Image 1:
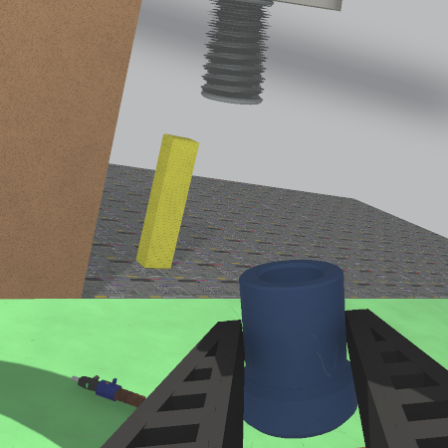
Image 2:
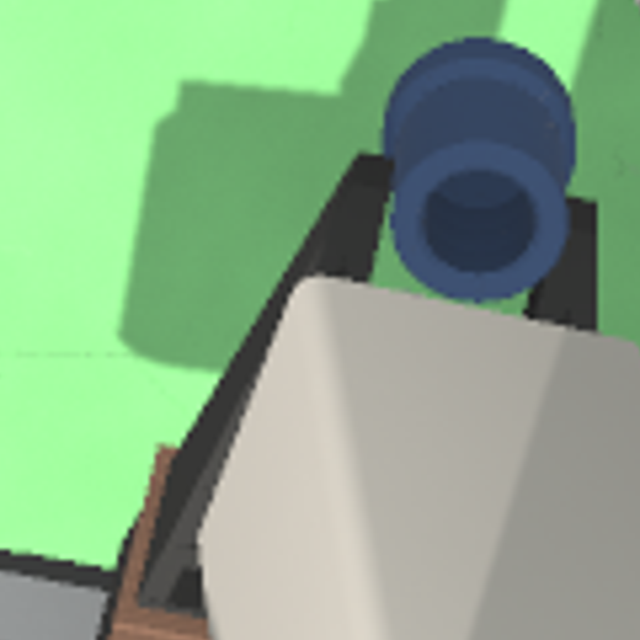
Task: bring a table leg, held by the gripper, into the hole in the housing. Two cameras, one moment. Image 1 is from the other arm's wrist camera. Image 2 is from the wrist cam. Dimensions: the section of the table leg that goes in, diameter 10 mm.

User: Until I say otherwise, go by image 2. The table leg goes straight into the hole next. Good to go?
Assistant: Not yet. Tilt the table leg's rear end 9° left and 9° to the near side, pivoting on its tip. Shift the table leg 7.4 mm right and 3.0 mm to the far side. Then guide it straight in.
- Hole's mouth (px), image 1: [291, 272]
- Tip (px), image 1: [231, 99]
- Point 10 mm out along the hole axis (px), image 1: [287, 212]
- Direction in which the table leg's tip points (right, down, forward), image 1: [-0.14, 0.94, 0.31]
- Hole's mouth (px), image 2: [478, 225]
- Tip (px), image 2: [393, 334]
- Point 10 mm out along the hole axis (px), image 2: [478, 272]
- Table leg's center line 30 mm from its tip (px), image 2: [443, 574]
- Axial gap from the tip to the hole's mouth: 28.3 mm
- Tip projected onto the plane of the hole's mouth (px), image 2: [403, 194]
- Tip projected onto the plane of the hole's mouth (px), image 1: [244, 272]
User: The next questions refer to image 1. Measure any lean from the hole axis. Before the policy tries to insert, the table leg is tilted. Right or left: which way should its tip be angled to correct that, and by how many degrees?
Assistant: Right, 10 degrees
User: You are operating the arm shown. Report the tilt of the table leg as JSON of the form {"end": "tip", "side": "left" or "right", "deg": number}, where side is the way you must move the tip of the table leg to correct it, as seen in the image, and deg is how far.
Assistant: {"end": "tip", "side": "right", "deg": 10}
